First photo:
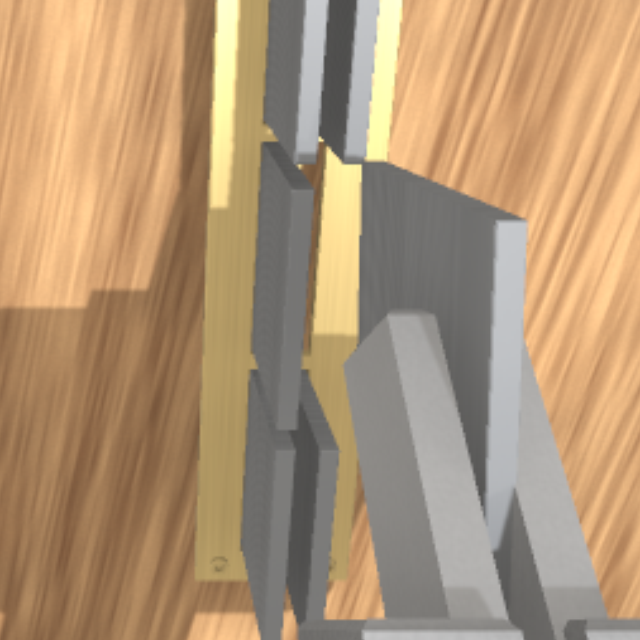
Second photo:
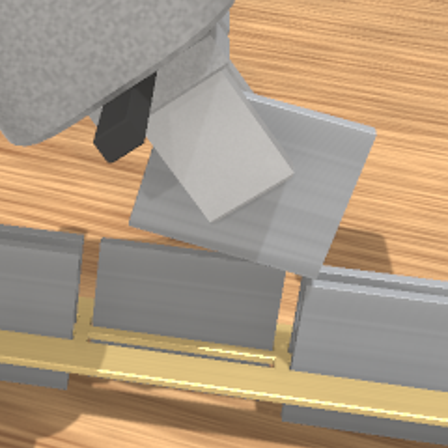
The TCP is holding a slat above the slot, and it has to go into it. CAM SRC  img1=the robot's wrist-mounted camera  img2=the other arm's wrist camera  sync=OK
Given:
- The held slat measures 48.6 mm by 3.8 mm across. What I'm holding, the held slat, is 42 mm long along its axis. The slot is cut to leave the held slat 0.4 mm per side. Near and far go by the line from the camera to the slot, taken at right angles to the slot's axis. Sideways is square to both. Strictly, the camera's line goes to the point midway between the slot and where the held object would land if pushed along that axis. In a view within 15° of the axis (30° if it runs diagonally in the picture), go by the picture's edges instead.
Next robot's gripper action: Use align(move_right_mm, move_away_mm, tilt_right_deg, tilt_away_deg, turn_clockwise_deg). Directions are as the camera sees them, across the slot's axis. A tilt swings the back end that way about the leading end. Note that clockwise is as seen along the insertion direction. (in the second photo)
align(-6.8, 1.7, -10, 2, 0)
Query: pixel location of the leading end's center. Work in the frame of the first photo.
x=368, y=301
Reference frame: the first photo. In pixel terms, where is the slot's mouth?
x=307, y=253
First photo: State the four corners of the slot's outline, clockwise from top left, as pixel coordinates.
x=303, y=142, x=326, y=142, x=310, y=355, x=289, y=355
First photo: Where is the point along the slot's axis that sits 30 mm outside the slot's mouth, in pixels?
x=349, y=330
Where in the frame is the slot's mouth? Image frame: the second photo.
x=180, y=349
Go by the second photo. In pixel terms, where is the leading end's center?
x=221, y=249
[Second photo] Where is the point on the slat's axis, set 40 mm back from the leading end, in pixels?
x=273, y=109
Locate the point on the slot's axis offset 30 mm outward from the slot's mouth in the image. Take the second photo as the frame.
x=194, y=250
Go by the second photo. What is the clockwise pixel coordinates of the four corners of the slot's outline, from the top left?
x=88, y=332, x=274, y=358, x=274, y=367, x=86, y=341
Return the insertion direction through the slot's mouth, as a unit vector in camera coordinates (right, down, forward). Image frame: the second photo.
[-0.05, 0.90, 0.42]
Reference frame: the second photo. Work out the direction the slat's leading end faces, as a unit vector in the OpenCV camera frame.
[-0.22, 0.85, 0.48]
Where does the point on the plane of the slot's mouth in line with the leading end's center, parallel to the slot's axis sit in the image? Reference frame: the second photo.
x=205, y=357
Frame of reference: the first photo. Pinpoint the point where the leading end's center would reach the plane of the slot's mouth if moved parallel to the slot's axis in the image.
x=318, y=223
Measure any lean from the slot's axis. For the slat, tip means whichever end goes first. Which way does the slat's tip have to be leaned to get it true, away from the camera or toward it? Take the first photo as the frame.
Toward
